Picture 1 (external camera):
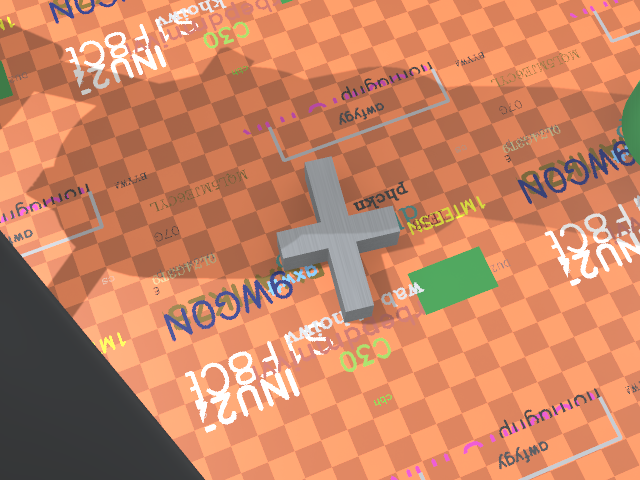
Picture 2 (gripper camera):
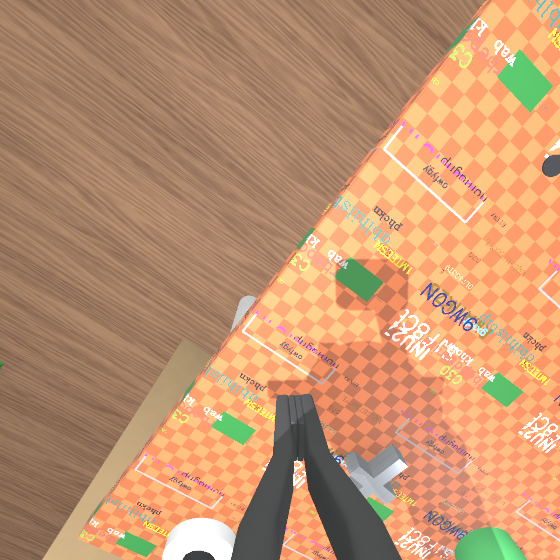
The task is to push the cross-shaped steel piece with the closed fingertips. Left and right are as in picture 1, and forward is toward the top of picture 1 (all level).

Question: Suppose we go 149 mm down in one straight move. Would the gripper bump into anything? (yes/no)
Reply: no
